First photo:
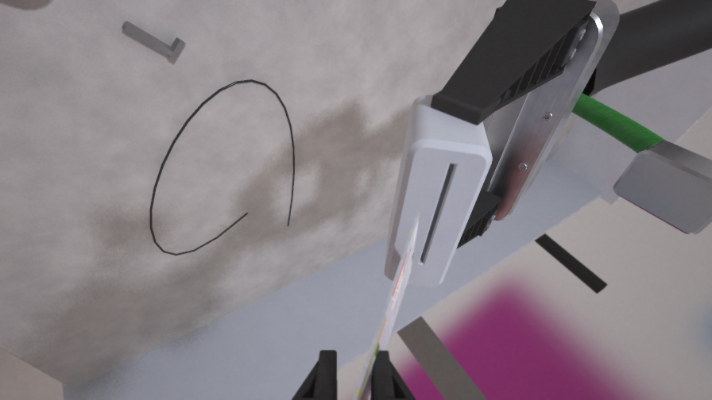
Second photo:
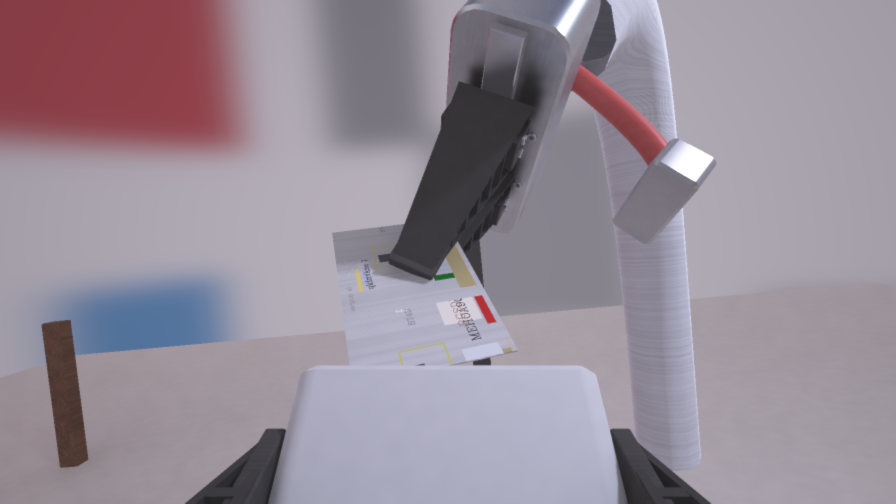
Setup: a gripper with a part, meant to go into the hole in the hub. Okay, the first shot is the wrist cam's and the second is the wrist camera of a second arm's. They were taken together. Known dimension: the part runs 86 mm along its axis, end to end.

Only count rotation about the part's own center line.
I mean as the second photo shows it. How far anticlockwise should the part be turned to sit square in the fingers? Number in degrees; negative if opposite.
5.4
